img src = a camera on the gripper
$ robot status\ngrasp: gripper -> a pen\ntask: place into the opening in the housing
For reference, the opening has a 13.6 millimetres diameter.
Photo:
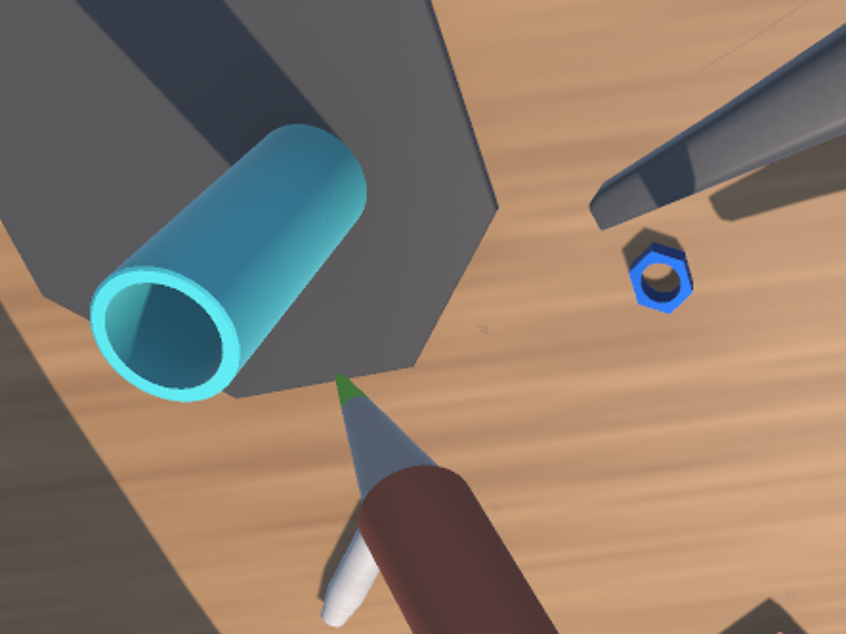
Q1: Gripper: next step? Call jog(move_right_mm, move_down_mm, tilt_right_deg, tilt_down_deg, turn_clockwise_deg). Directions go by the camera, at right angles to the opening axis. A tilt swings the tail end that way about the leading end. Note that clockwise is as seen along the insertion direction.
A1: jog(-32.5, 8.9, -28, -13, 0)
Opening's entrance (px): (164, 337)
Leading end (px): (340, 378)
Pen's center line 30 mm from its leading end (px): (445, 563)
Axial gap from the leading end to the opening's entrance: 35 mm
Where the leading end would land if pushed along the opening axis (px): (415, 259)
